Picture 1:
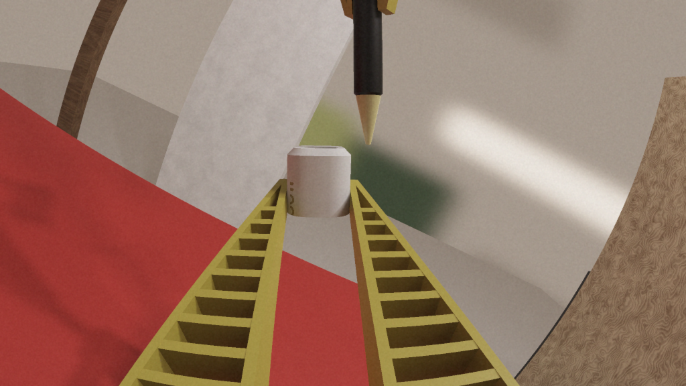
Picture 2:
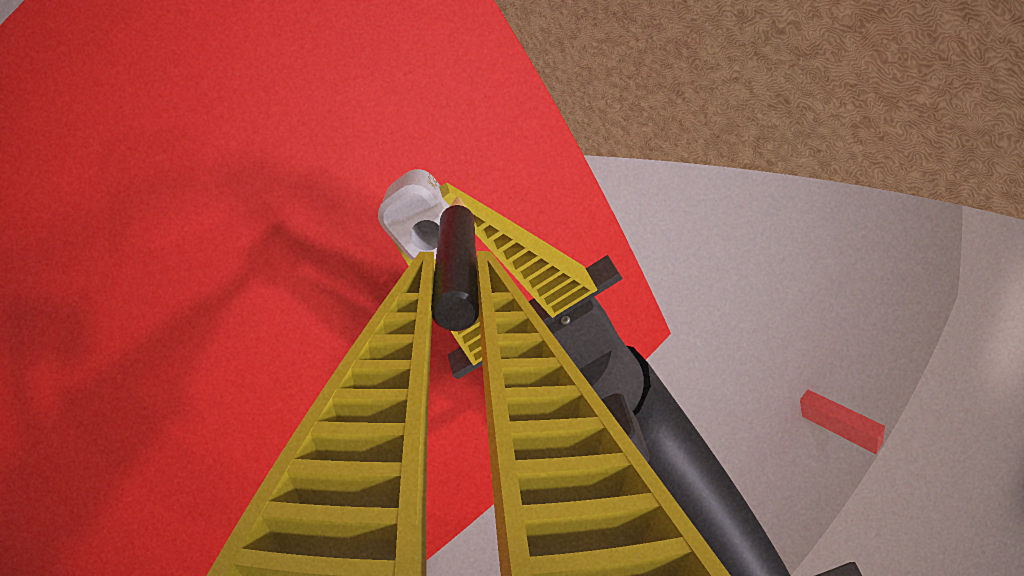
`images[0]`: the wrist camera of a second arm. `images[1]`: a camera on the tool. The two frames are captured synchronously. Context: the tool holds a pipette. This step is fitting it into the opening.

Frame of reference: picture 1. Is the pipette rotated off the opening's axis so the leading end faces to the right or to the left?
right

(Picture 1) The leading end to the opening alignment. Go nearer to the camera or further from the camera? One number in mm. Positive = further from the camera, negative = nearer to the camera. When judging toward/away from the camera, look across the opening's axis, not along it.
-6.5

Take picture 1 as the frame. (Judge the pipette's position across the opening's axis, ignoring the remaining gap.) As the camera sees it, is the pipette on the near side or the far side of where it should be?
the far side

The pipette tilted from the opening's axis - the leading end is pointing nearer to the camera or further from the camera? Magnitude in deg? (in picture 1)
1 deg further

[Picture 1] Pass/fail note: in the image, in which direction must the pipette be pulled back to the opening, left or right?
Left

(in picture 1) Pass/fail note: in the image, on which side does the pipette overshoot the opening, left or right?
Right
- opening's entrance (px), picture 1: (321, 147)
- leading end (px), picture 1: (368, 144)
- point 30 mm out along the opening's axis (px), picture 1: (323, 69)
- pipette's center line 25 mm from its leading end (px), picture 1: (368, 82)
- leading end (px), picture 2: (457, 199)
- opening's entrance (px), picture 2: (426, 235)
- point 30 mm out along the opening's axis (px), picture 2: (422, 270)
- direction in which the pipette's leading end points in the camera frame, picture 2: [-0.09, -0.52, 0.85]
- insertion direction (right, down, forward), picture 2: [-0.10, -0.49, 0.87]
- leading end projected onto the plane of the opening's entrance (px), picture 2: (457, 198)
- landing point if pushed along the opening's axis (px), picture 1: (368, 148)
